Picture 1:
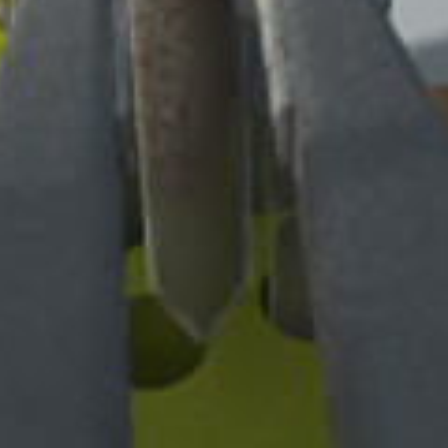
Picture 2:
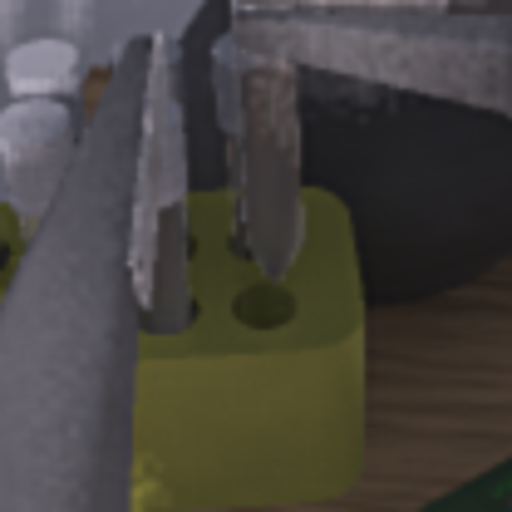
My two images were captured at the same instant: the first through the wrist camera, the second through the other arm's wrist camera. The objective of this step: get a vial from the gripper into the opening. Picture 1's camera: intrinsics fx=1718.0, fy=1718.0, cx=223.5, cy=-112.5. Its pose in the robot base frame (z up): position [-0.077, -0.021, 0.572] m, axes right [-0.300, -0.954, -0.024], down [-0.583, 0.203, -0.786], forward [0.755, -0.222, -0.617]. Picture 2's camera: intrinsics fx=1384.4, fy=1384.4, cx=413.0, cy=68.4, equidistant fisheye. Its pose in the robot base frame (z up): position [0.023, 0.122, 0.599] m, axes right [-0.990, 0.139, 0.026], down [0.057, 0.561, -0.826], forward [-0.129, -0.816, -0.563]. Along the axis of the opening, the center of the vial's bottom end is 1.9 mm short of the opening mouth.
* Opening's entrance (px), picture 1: (150, 340)
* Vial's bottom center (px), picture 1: (203, 333)
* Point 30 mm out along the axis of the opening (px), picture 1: (132, 110)
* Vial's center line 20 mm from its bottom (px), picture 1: (196, 184)
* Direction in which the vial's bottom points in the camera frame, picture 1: [0.02, 0.79, 0.62]
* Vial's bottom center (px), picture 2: (276, 278)
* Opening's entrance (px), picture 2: (264, 306)
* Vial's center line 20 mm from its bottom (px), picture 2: (271, 184)
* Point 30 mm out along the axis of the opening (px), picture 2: (256, 162)
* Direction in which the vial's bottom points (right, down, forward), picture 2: [-0.03, 0.83, 0.56]
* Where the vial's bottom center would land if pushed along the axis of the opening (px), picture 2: (276, 286)
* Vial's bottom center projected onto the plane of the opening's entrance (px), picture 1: (204, 346)
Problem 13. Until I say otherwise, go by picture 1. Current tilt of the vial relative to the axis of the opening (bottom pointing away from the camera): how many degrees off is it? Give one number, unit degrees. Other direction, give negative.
0
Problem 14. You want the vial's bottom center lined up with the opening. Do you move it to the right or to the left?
Left
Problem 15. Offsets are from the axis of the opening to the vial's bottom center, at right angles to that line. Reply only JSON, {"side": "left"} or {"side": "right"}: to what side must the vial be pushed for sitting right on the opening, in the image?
{"side": "left"}
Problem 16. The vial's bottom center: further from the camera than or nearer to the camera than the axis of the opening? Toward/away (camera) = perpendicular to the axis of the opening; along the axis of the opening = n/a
Nearer
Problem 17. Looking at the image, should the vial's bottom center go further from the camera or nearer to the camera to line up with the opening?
Further
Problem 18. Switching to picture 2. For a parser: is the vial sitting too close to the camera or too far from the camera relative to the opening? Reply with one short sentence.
It is too far from the camera.
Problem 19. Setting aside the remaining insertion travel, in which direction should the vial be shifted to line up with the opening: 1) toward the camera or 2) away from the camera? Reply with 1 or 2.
1
